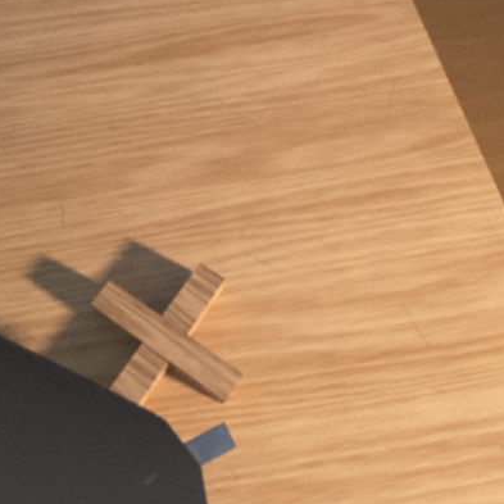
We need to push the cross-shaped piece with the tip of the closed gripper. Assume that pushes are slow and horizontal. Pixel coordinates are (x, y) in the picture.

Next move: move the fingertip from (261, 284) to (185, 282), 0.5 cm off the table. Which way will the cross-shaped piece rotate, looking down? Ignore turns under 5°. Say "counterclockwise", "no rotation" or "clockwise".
counterclockwise

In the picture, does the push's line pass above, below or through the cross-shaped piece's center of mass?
Above it

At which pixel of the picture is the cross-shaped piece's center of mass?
(165, 341)
